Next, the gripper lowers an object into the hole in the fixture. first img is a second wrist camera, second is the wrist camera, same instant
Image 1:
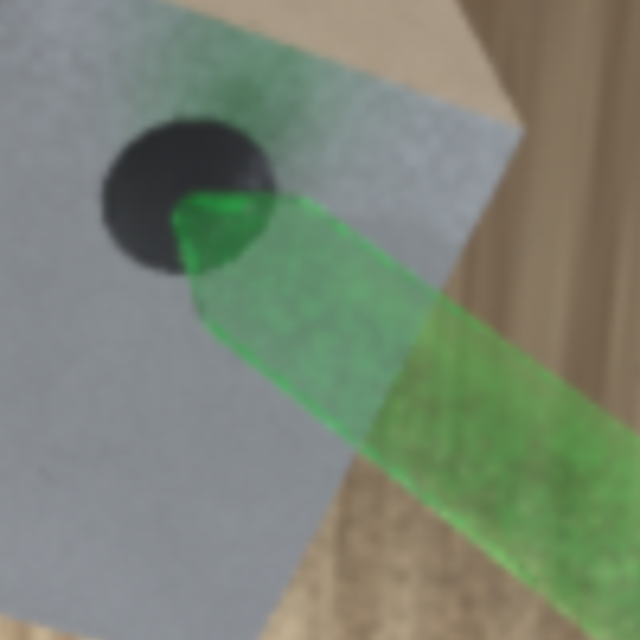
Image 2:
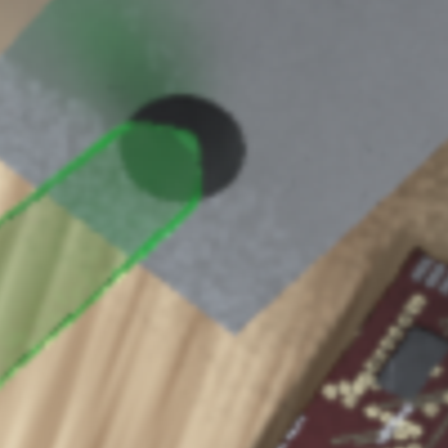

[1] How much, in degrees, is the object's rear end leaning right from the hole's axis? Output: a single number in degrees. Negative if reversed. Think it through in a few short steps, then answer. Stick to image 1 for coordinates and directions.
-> Tip at x=190, y=213
30 mm back along its center line: x=449, y=408
If it were straight, that would be at x=267, y=448
The difference has a component of 186.7 px right
At about 17.34 px/mm, that's 186.7 / 17.34 = 10.8 mm
Its rear end leans asin(10.8 / 30) = 21° that way, so its tip points left
Answer: 21
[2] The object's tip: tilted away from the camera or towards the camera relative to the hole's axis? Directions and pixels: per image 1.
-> Towards
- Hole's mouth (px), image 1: x=189, y=197
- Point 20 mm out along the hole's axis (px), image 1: x=238, y=345
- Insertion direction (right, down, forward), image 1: [-0.28, -0.43, 0.86]
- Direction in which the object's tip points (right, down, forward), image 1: [-0.62, -0.37, 0.70]
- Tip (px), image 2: x=184, y=143
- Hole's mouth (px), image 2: x=182, y=148
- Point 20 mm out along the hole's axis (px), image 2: x=181, y=249
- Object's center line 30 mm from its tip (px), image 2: x=51, y=255
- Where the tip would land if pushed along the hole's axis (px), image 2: x=184, y=140
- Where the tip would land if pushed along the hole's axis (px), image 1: x=189, y=209
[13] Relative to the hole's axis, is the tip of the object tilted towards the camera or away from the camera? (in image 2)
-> Away
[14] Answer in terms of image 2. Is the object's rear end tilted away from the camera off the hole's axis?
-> No
